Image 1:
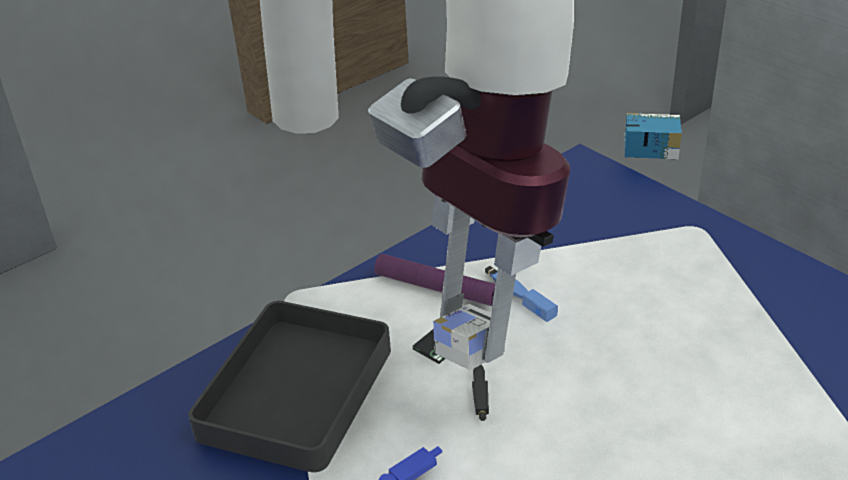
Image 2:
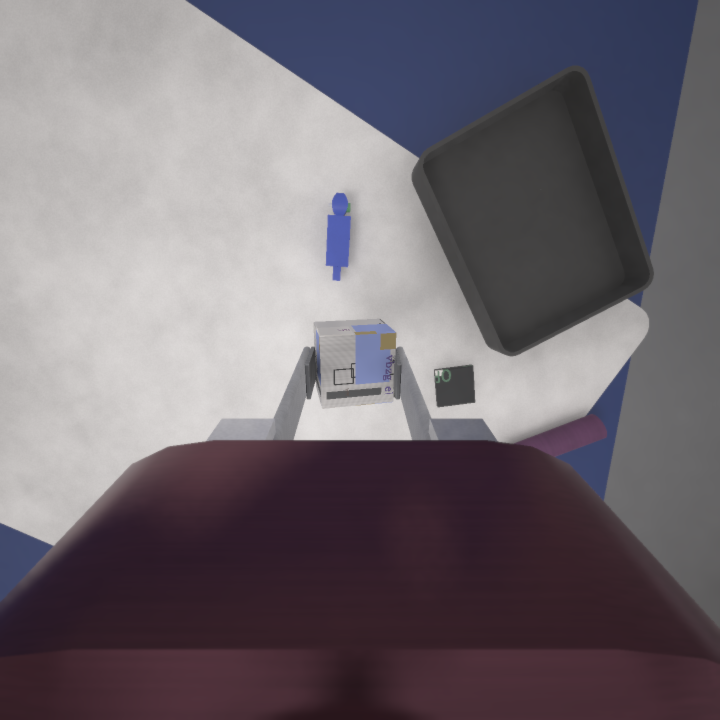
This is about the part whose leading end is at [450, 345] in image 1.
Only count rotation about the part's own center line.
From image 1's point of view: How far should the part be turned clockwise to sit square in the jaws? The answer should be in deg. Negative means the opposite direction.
12

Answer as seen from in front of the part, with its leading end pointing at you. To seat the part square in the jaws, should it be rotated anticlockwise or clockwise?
clockwise
